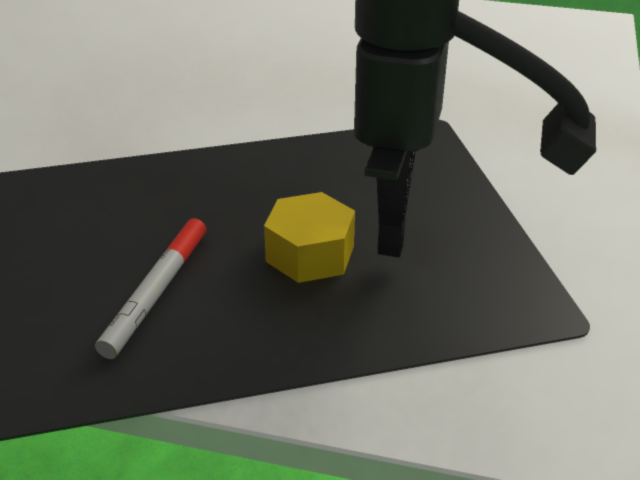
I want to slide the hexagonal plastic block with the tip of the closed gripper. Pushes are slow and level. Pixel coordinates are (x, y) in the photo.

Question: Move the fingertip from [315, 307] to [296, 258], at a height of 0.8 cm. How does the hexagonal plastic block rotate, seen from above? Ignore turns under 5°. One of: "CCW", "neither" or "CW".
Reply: CW
